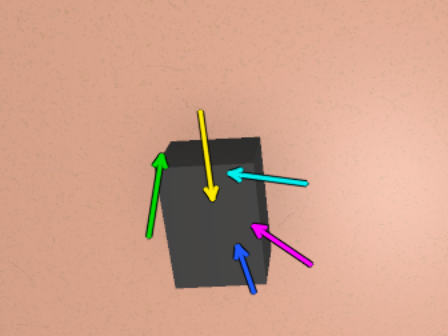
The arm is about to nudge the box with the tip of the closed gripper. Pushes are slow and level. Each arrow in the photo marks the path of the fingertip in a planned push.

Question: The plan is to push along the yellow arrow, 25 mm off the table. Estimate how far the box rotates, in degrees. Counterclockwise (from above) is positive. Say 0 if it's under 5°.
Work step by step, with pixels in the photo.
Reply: The push goes from [200, 111] to [212, 198].
In the photo, it goes mostly down.
The center of mass is at [218, 212]. Projected to the push's height, it's at [215, 221].
The push's line passes through the center of mass.
Pushing down, through the center of mass, slides it with almost no turn.
Answer: 0
